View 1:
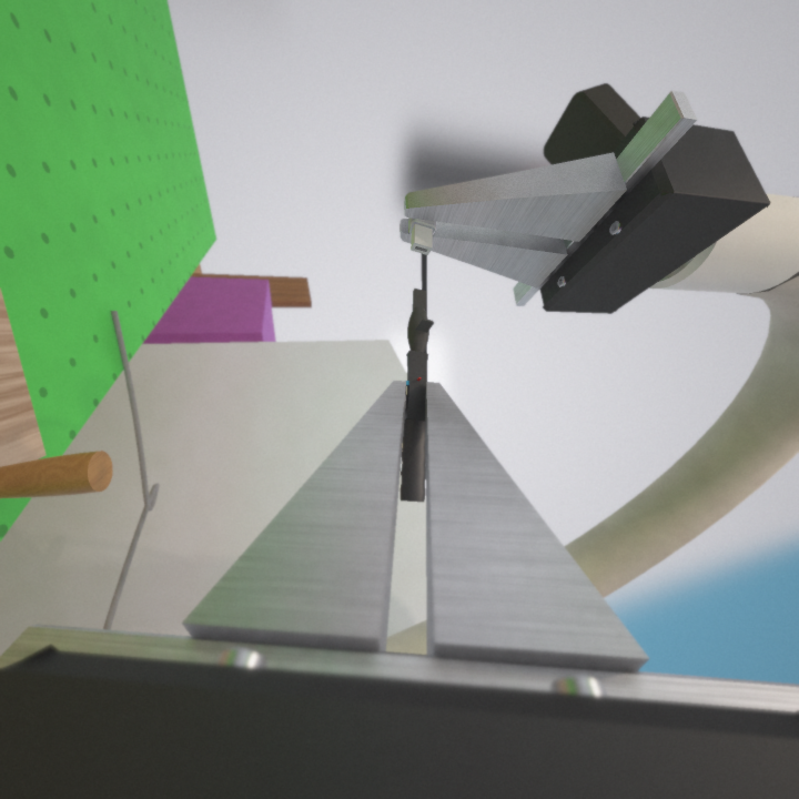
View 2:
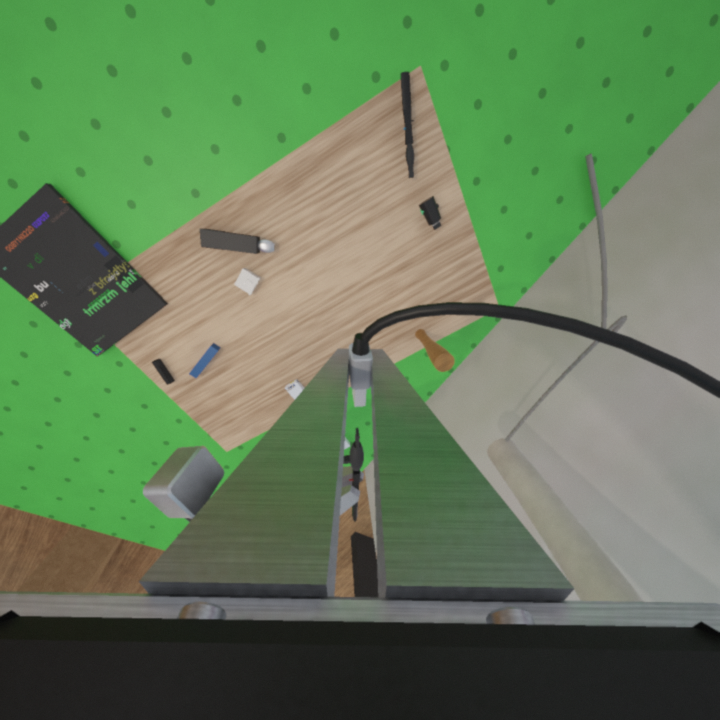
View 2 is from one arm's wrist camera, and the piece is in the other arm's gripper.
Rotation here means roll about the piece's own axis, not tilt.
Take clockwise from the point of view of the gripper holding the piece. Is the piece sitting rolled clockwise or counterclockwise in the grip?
Clockwise
